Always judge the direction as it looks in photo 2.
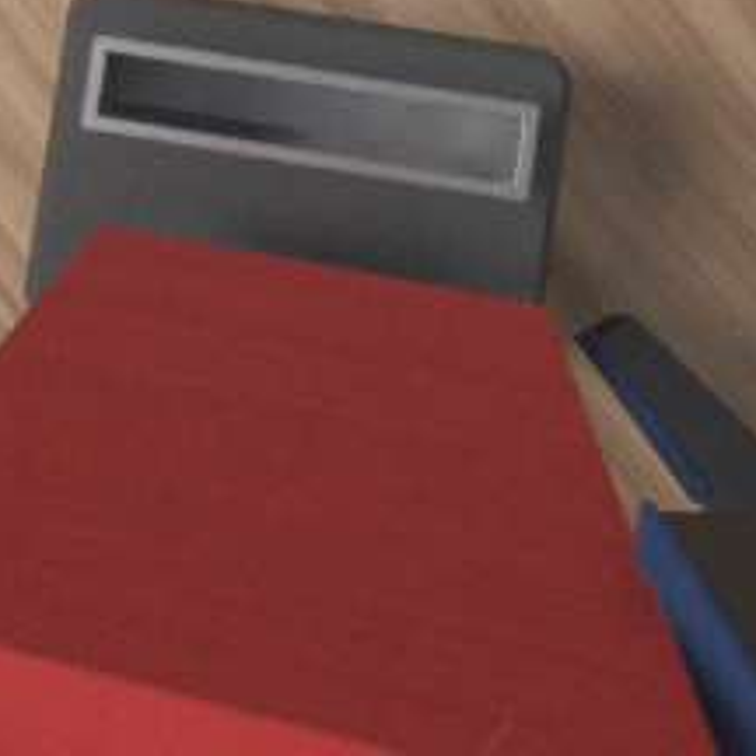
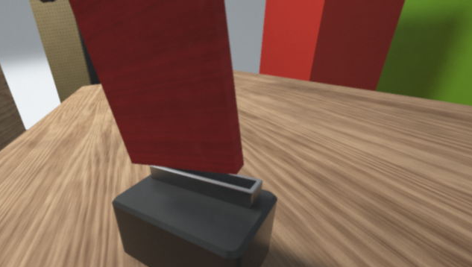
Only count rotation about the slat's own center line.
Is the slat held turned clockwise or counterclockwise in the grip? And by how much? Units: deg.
8° clockwise
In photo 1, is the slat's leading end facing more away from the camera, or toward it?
away
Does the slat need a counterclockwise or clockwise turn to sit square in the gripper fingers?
counterclockwise
